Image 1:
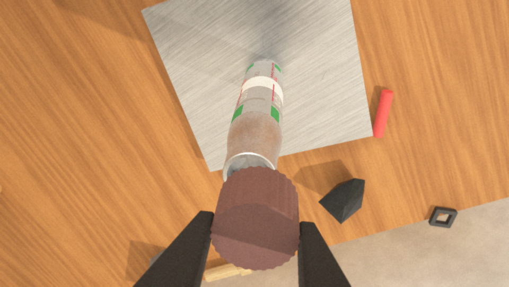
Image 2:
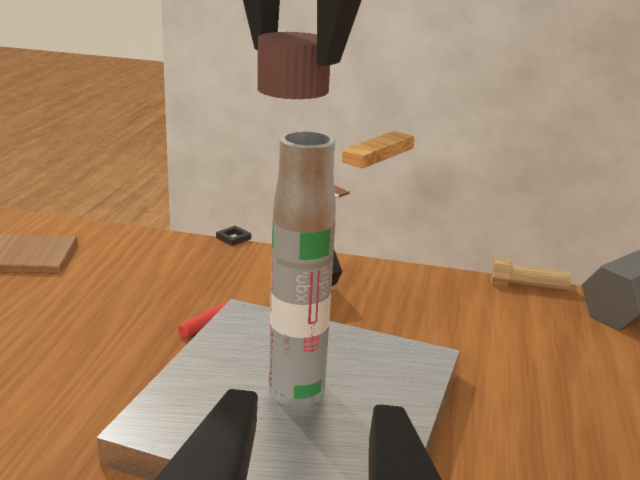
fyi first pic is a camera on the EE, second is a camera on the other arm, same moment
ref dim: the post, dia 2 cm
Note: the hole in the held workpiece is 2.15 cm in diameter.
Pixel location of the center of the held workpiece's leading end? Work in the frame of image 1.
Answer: [258, 198]
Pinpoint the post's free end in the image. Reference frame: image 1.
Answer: [249, 176]
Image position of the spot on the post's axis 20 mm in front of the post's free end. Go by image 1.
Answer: [243, 212]
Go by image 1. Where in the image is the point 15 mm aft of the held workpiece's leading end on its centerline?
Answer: [255, 231]
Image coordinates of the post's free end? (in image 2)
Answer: [307, 138]
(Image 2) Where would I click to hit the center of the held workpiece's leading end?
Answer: [293, 90]
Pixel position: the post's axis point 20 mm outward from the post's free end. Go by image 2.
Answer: [309, 83]
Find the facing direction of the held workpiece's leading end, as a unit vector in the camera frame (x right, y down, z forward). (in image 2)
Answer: [-0.04, 0.90, 0.43]
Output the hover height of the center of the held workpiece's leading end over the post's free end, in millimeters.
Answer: 17.2 mm
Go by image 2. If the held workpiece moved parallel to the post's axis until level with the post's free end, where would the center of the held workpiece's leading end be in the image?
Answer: [291, 137]
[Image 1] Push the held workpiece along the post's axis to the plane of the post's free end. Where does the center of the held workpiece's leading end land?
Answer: [261, 169]
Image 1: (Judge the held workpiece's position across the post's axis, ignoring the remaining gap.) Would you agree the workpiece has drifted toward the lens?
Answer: Yes
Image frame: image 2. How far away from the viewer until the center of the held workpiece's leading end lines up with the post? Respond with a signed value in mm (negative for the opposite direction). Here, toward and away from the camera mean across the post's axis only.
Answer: -0.1
